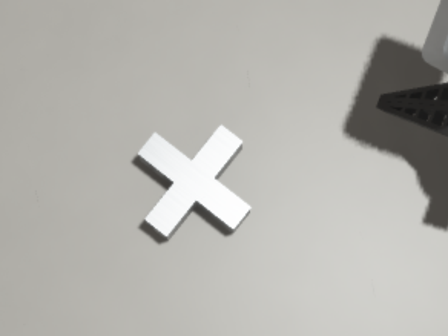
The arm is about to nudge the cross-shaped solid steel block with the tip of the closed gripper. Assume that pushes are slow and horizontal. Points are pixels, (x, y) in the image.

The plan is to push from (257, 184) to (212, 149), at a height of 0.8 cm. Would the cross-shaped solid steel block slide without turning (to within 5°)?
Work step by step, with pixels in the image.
In the image, it goes mostly left.
The center of mass is at (194, 183).
The push's line passes above the center of mass.
Pushing left, above the center of mass, turns it counterclockwise.
Answer: No
